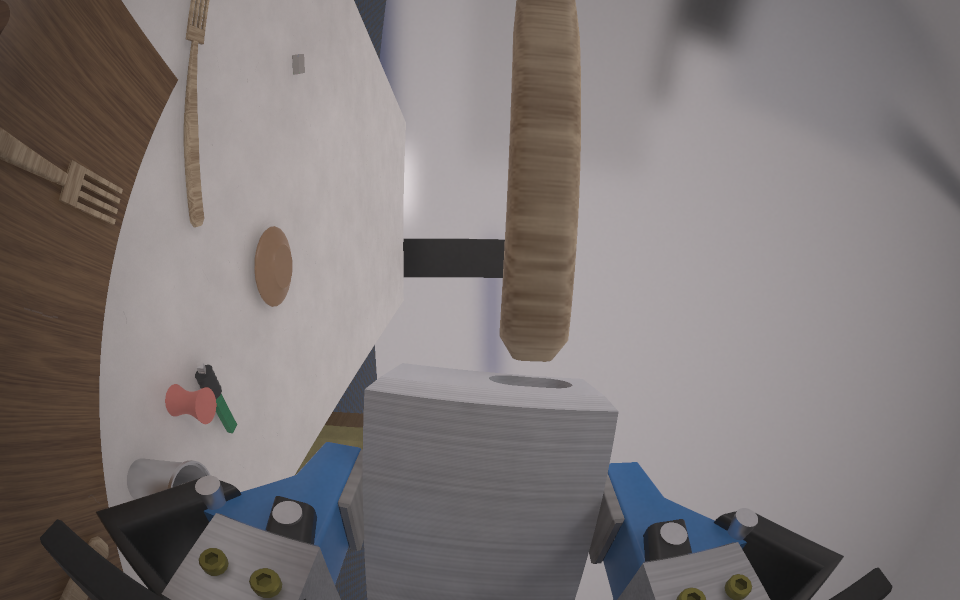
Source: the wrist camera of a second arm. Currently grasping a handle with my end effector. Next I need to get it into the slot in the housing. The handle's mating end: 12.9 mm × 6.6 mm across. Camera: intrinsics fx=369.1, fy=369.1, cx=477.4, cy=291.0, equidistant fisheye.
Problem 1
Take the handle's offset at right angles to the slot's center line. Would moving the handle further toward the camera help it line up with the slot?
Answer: Yes
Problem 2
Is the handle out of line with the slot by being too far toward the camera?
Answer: No
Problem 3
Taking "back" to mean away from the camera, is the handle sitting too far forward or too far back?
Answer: too far back
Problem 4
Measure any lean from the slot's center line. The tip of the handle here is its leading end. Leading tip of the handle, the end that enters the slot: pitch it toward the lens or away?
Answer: Toward the lens
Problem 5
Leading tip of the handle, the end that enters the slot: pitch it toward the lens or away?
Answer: Toward the lens
